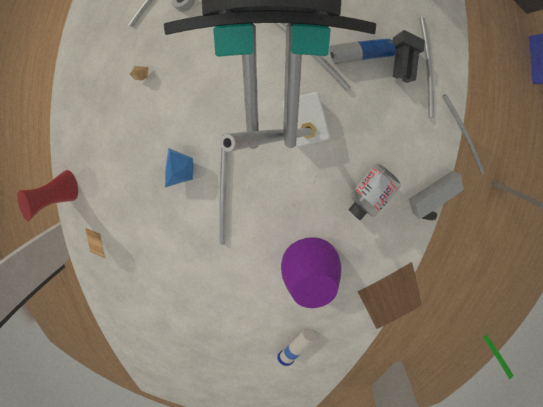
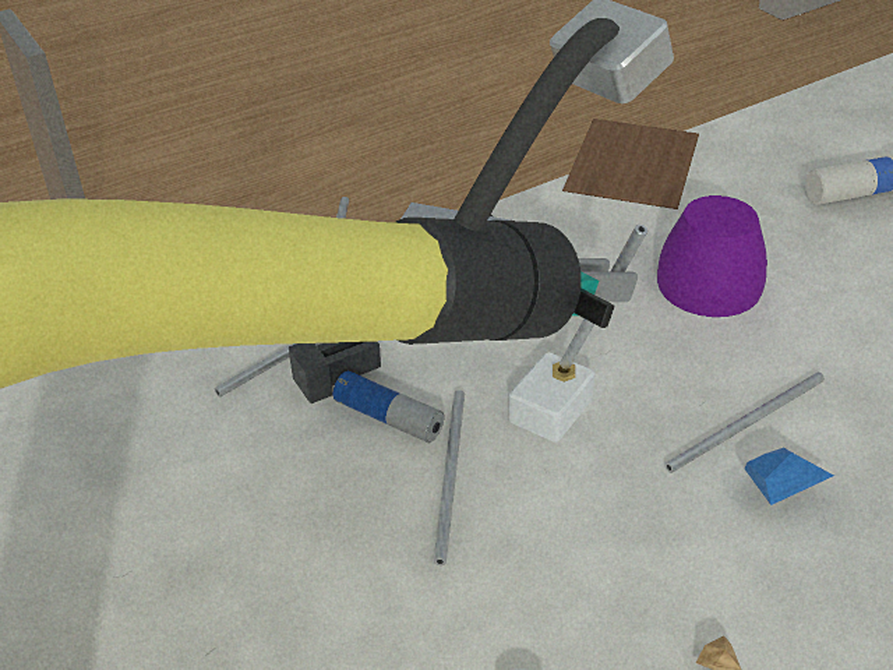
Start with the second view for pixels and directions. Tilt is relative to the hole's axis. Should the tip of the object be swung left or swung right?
It should be swung right.
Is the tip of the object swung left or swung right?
It's swung left.
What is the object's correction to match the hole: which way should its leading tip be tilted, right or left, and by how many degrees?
Right, 15 degrees
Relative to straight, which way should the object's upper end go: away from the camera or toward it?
Its upper end should go away from the camera.
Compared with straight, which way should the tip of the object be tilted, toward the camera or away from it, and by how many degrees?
Toward the camera, 13°
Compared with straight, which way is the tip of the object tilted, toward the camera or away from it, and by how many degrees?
Away from the camera, 13°
